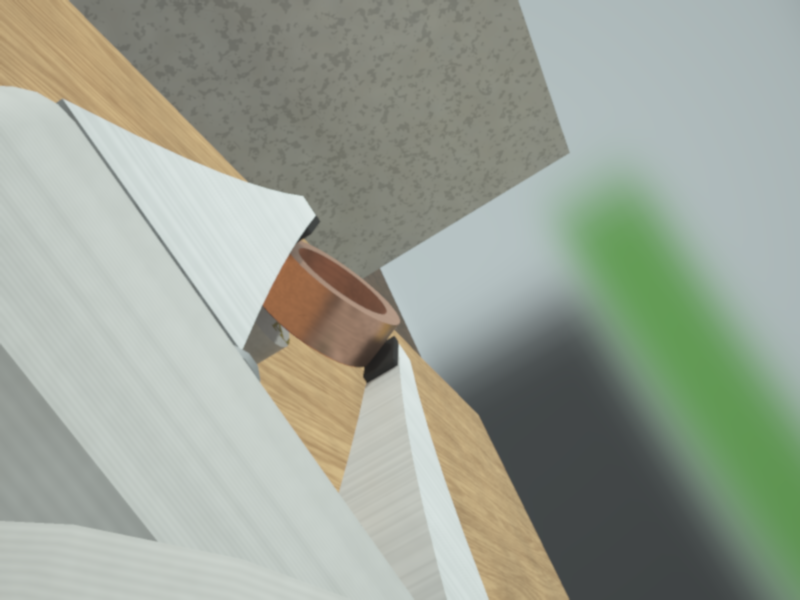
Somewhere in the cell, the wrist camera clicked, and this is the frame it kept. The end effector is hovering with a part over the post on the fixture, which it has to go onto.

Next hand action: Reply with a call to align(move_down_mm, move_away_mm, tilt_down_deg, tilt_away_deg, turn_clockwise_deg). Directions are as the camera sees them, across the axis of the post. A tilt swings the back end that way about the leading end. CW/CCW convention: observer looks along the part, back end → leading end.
align(-8.3, -2.0, 22, 1, 0)
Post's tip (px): (263, 308)
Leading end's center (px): (311, 323)
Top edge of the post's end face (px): (239, 269)
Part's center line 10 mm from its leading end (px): (338, 287)
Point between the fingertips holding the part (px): (344, 288)
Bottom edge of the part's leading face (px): (367, 365)
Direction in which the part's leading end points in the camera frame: [-0.60, 0.79, 0.16]
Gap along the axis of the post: 6.8 mm
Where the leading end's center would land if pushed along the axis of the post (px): (286, 338)
